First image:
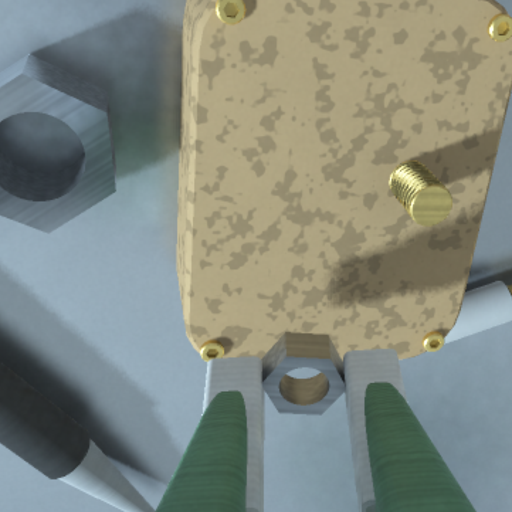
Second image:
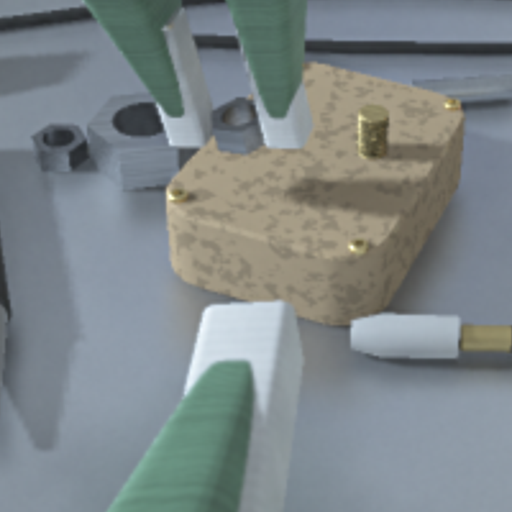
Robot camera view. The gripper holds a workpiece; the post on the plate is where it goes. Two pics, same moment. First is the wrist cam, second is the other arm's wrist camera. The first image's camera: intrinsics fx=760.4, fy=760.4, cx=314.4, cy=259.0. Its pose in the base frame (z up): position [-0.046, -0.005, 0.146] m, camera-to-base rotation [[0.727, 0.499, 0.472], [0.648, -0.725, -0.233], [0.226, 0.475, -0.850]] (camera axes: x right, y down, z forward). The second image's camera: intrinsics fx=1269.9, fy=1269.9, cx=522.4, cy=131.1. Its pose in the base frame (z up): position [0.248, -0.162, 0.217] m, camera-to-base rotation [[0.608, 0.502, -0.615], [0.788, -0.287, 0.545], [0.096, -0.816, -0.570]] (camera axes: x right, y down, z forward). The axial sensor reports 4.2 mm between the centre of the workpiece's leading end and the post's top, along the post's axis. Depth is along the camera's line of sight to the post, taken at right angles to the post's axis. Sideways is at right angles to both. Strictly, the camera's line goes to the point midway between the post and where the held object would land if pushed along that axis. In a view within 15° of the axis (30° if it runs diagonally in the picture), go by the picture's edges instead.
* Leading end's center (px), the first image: [302, 360]
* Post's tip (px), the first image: [432, 206]
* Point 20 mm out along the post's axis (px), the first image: [479, 262]
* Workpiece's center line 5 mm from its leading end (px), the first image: [303, 379]
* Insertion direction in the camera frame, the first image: [-0.23, -0.48, 0.85]
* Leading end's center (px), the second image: [245, 137]
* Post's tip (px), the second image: [373, 112]
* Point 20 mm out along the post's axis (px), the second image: [376, 44]
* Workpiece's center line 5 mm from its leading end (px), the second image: [241, 120]
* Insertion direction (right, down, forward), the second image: [-0.10, 0.82, 0.57]
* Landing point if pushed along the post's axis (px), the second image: [246, 151]
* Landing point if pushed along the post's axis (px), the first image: [297, 346]
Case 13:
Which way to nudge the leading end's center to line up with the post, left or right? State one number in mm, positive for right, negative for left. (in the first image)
+32.8
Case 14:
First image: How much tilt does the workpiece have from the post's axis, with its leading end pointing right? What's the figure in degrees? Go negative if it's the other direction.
+11
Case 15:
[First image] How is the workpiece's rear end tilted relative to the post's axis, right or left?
Left
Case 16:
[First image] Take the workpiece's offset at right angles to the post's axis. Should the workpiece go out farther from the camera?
No
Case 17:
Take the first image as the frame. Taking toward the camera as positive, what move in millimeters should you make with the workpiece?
12.2 mm
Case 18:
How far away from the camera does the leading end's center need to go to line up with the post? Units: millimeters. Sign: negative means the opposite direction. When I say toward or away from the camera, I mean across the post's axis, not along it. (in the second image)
+16.9
